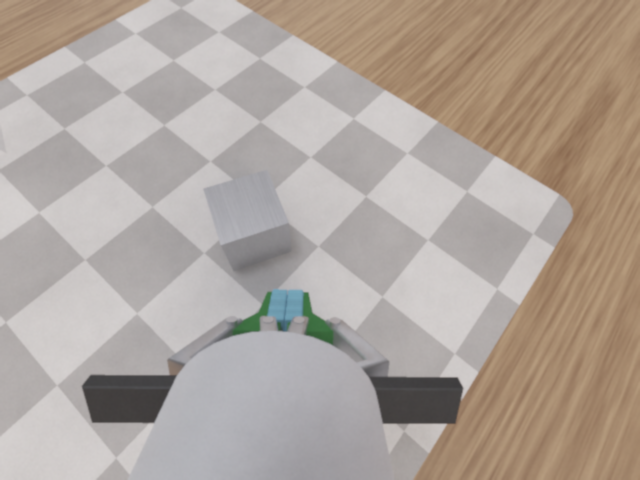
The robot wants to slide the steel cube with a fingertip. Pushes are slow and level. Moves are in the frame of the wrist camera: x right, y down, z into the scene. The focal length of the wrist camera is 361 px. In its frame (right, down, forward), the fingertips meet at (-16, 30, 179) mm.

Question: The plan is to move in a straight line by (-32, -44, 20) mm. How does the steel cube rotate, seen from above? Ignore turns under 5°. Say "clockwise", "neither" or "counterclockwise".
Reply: clockwise

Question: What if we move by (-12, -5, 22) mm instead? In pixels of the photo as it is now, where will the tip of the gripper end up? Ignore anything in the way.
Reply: (269, 285)
